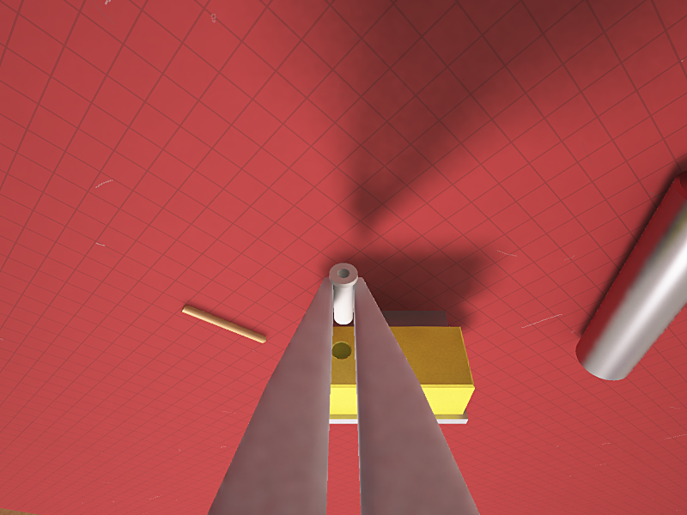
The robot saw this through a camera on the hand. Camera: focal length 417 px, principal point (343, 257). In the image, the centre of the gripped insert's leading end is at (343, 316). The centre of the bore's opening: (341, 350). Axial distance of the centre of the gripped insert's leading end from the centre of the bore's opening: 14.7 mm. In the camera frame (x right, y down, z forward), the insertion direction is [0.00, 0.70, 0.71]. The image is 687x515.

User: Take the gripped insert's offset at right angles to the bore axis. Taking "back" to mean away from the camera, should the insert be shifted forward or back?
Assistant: forward
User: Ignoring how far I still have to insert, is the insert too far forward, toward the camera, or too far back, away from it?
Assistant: It's too far back.
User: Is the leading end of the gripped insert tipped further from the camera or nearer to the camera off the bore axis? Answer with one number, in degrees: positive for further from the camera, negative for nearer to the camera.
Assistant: 0
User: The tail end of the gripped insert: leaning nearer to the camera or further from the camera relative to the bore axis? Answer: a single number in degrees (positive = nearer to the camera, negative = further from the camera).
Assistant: 0
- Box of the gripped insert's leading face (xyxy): [334, 309, 352, 324]
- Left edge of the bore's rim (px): (331, 350)
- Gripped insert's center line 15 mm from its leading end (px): (343, 291)
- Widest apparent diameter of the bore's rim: 19 px
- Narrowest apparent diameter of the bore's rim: 16 px
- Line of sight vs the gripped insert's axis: 36°
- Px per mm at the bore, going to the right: 2.5
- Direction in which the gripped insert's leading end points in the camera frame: [0.00, 0.70, 0.71]
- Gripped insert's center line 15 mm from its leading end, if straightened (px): (343, 291)
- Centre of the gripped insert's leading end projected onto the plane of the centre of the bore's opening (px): (343, 338)
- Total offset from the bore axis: 5.7 mm
